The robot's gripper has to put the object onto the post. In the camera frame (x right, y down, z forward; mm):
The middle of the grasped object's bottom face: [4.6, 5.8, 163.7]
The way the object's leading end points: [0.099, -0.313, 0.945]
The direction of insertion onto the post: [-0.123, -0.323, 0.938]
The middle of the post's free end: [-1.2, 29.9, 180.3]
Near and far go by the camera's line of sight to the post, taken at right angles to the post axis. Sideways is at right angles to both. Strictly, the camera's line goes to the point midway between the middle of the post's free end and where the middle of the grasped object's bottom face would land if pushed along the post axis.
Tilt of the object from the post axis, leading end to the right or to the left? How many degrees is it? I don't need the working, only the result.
12° right
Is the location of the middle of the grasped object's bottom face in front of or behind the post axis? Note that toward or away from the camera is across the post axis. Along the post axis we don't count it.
In front
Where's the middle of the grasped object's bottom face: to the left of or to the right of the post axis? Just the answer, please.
Right
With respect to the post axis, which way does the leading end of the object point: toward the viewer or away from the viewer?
Away
